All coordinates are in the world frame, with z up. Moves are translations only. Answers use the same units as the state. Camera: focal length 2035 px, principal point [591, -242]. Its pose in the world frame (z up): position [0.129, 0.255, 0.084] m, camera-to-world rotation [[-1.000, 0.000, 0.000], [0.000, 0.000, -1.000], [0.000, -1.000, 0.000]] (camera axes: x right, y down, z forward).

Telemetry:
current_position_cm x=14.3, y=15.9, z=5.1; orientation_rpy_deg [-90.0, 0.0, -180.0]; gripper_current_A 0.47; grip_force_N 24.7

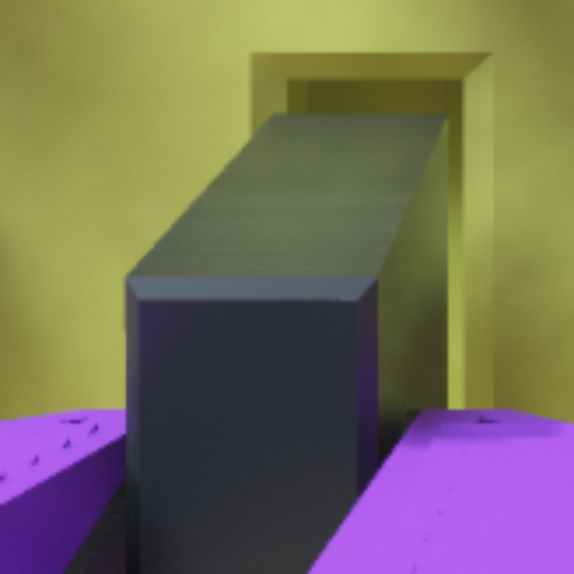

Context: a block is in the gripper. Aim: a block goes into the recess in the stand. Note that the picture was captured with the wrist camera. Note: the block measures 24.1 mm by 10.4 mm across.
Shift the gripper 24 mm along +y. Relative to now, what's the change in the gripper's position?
x=0.0, y=2.4, z=0.0
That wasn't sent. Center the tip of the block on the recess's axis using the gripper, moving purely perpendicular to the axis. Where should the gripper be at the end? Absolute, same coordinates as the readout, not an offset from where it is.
x=14.3, y=15.9, z=5.1
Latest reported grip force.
24.7 N
